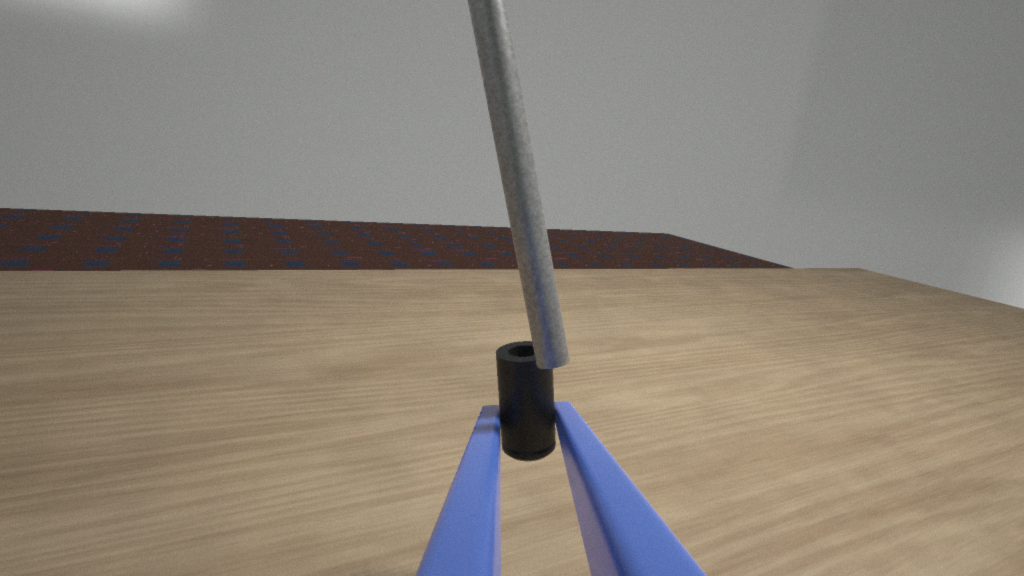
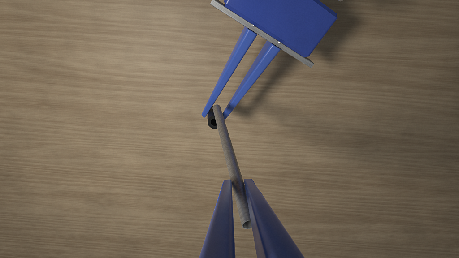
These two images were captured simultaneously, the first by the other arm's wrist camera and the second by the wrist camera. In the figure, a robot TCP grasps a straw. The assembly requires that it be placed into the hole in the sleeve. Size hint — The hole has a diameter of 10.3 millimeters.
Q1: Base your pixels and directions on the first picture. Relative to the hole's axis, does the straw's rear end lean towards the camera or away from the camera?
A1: Away
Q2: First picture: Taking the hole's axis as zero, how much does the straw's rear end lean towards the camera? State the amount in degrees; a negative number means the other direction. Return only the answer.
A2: -4
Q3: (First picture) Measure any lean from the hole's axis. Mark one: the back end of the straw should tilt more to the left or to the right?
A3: right
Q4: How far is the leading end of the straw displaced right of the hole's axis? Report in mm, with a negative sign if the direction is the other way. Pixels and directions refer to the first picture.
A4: 9
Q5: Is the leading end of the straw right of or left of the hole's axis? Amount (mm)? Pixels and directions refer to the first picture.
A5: 9 mm right
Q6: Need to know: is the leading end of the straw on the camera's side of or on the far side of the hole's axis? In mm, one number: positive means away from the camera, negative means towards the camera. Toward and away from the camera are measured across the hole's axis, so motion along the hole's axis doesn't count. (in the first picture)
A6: -18
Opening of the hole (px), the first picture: (523, 350)
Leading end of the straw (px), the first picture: (553, 362)
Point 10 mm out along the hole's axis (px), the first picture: (522, 321)
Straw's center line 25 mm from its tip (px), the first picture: (537, 278)
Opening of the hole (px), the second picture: (214, 122)
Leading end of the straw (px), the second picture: (216, 108)
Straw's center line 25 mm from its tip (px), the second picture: (219, 118)
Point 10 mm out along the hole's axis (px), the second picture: (215, 125)
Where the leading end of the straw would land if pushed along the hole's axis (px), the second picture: (216, 107)
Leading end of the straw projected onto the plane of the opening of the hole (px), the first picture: (553, 372)
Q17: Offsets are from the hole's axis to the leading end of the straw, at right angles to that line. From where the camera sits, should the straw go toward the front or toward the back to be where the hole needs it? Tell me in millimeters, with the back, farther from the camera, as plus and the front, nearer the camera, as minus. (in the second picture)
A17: +20 mm
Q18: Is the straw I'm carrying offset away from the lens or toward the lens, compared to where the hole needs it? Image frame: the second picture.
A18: It's offset toward the lens.
